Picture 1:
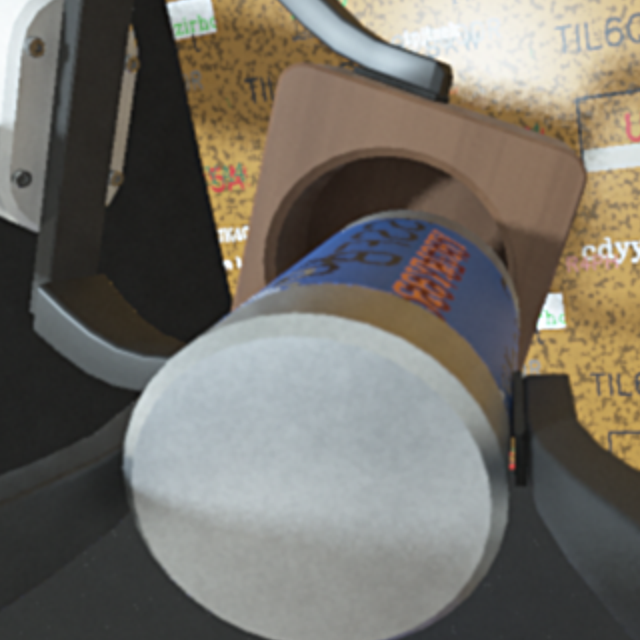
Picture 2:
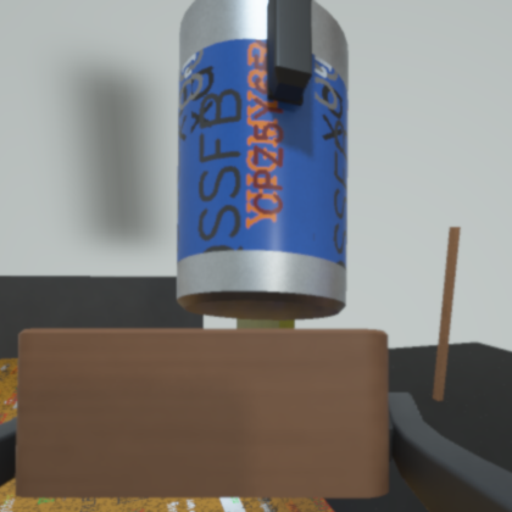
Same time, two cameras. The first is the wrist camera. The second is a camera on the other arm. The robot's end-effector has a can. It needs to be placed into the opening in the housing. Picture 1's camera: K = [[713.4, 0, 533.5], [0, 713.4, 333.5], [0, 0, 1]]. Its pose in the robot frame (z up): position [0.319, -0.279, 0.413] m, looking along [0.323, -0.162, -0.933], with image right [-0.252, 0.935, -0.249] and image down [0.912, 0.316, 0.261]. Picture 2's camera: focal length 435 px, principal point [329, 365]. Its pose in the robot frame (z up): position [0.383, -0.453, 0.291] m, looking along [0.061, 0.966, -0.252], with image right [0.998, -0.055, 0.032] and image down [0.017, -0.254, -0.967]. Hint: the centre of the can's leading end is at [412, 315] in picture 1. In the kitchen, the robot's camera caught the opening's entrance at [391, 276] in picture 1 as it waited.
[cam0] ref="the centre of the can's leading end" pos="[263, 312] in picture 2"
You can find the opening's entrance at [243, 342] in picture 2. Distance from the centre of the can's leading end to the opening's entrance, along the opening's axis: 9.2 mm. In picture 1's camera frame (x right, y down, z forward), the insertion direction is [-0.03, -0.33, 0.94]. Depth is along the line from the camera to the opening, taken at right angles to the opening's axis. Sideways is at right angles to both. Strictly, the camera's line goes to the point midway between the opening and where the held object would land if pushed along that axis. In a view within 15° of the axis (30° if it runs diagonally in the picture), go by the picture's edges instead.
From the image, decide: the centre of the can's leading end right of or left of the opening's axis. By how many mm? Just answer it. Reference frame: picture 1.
Right, 8.1 mm
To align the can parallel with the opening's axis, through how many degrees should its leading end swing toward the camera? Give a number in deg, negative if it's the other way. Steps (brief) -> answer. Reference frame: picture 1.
If it were straight, the can would be seen about 19° from end-on
It's seen about 20° from end-on
Its rear end leans 20 - 19 = 1° away from the camera, so its leading end points toward the camera
So: -1
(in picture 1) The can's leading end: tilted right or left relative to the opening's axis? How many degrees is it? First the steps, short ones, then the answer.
Leading end at [412, 315]
50 mm back along its center line: [360, 415]
If it were straight, that would be at [369, 415]
The difference has a component of 8.0 px left
At about 6.72 px/mm, that's 8.0 / 6.72 = 1.2 mm
Its rear end leans asin(1.2 / 50) = 1° that way, so its leading end points right
So: Right, 1°
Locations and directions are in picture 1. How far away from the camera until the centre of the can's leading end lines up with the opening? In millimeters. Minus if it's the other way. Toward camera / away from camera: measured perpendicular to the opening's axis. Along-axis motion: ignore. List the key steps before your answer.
Picture 1: leading end at [412, 315], opening at [391, 276]
Picture 2: leading end at [263, 312], opening at [243, 342]
Let g be the gap along the axis, d the offset away from picture 1's camera, and s the offset to the right in picture 1
s ≈ 8.1 mm
In picture 1 it looks 4.6 mm out along the axis: 0.3 g + 0.95 d - 0.08 s = 4.6
In picture 2 it looks 8.6 mm out along the axis: 1.0 g + 0.03 d - 0.07 s = 8.6
Solving: g = 9.1 mm, d = 2.7 mm
So: -2.7
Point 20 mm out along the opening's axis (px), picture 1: [375, 301]
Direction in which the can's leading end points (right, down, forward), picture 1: [0.00, -0.33, 0.95]
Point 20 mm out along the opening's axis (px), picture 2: [243, 267]
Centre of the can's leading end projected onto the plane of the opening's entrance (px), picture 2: [263, 344]
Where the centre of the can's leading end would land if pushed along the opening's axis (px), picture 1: [418, 303]
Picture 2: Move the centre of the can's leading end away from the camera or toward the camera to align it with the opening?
Toward
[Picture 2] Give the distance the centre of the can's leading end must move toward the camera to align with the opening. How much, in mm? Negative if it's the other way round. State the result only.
6.6
